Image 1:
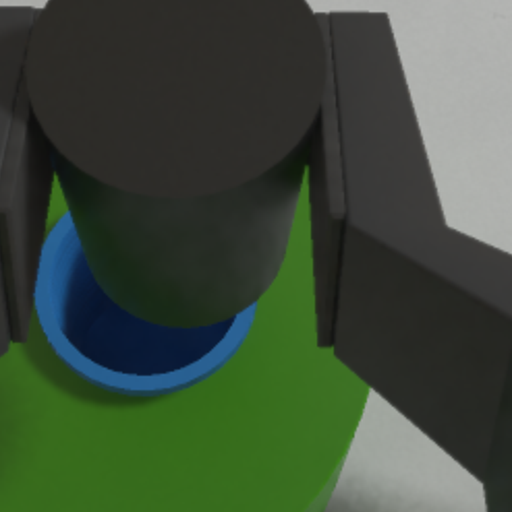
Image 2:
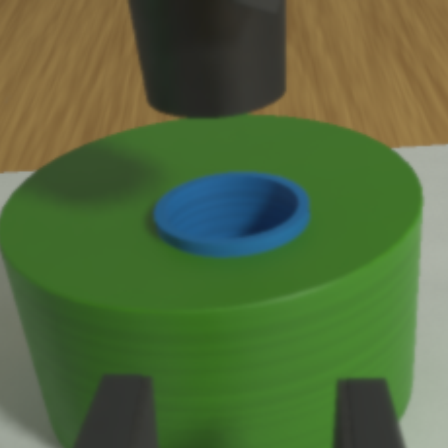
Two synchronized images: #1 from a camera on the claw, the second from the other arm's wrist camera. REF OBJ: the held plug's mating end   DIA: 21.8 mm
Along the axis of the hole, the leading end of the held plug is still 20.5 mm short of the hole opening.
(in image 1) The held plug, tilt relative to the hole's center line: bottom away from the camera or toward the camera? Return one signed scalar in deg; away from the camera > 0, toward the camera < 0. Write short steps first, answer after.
Bottom at [185, 229]
30 mm back along its center line: [177, 85]
If it were straight, that would be at [177, 85]
The difference has a component of 0.0 px toward the camera
At about 11.02 px/mm, that's 0.0 / 11.02 = 0.0 mm
Its upper end leans asin(0.0 / 30) = 0° that way
Final answer: 0
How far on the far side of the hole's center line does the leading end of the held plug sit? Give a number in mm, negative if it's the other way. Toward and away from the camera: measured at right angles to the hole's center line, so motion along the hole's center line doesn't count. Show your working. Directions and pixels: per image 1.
Image 1: bottom at [185, 229], hole at [146, 281]
Image 2: bottom at [216, 91], hole at [231, 205]
Let g be the gap along the axis, d the offset away from image 1's camera, and s the offset to the right in image 1
s ≈ 4.7 mm
In image 1 it looks 4.5 mm out along the axis: 0.35 g + 0.94 d - 0.04 s = 4.5
In image 2 it looks 16.1 mm out along the axis: 0.9 g + 0.17 d - 0.4 s = 16.1
Solving: g = 20.5 mm, d = -2.6 mm
Final answer: -2.6
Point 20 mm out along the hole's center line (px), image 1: [137, 212]
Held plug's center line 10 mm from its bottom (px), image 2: [209, 17]
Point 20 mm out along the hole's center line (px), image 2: [219, 81]
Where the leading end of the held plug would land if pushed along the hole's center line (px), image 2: [229, 221]
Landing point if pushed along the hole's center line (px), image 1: [189, 298]
